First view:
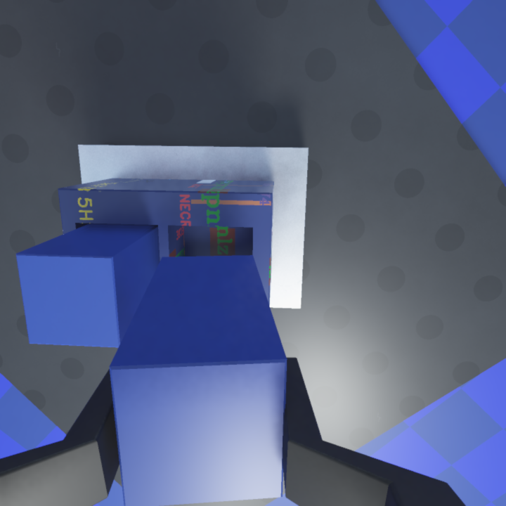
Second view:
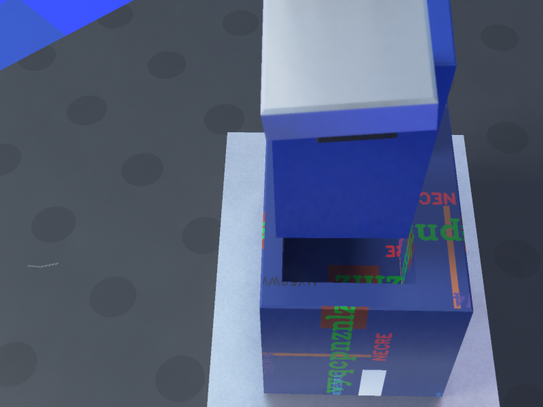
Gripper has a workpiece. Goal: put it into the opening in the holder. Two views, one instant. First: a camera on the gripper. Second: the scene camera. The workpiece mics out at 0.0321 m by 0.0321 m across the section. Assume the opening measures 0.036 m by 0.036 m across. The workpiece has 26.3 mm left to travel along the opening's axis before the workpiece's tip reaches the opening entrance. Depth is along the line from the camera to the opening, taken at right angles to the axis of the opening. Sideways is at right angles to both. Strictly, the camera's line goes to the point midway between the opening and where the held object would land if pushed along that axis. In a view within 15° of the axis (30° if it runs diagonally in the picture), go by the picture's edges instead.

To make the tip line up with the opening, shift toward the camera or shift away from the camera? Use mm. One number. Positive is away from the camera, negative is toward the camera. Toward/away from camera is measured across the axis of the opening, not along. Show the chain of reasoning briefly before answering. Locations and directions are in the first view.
The first view: tip at (209, 297), opening at (210, 267)
The second view: tip at (340, 181), opening at (347, 227)
Let g be the gap along the axis, d the offset away from the first view's camera, and s the offset to the right in the first view
s ≈ 4.8 mm
In the first view it looks 10.1 mm out along the axis: 0.34 g + 0.94 d - 0.04 s = 10.1
In the second view it looks 11.4 mm out along the axis: 0.56 g + 0.28 d - 0.78 s = 11.4
Solving: g = 26.3 mm, d = 1.4 mm
=> -1.4
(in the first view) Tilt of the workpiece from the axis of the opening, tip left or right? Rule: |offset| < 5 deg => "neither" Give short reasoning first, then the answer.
Tip at (209, 297)
50 mm back along its center line: (205, 374)
If it were straight, that would be at (174, 373)
The difference has a component of 27.9 px right
At about 4.08 px/mm, that's 27.9 / 4.08 = 6.8 mm
Its back end leans asin(6.8 / 50) = 8° that way, so its tip points left
=> left
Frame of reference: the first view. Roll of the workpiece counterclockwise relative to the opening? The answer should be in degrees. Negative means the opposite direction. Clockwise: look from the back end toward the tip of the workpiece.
1
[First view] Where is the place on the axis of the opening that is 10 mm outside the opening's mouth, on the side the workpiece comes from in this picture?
(206, 274)
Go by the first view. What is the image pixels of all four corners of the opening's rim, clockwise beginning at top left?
(167, 225), (253, 227), (251, 307), (171, 304)
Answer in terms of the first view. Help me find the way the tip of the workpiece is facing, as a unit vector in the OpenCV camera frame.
[-0.08, -0.27, 0.96]
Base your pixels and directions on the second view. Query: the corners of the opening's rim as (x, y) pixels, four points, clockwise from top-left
(284, 175), (407, 176), (416, 284), (281, 281)
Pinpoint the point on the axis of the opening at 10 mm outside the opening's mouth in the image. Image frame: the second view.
(349, 206)
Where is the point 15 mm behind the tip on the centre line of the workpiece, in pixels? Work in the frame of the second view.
(343, 151)
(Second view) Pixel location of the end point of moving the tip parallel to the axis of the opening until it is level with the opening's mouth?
(335, 238)
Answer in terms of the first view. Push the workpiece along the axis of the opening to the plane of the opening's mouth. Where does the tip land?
(219, 275)
